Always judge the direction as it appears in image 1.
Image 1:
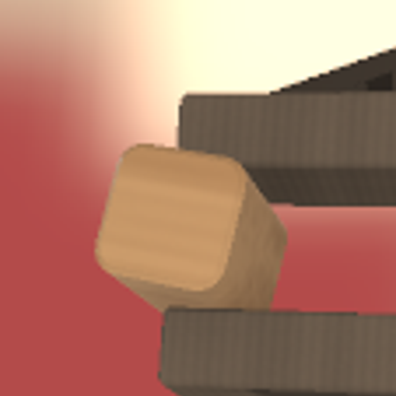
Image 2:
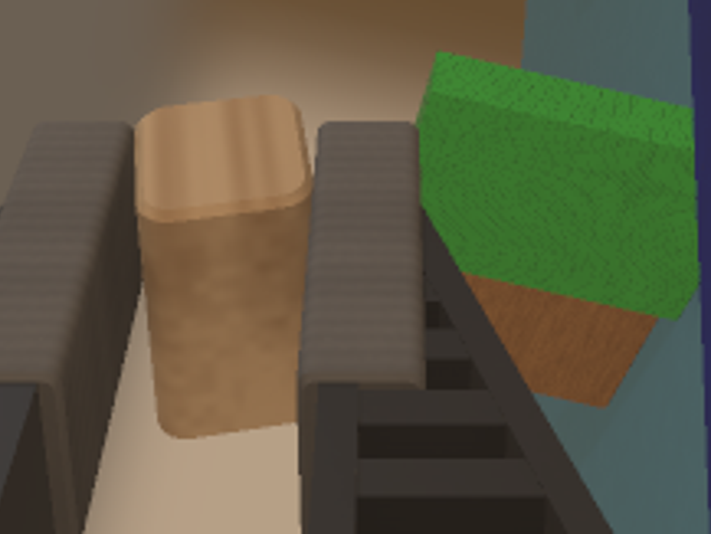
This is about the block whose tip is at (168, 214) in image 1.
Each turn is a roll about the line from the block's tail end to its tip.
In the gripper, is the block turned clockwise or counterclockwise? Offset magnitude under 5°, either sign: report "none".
clockwise
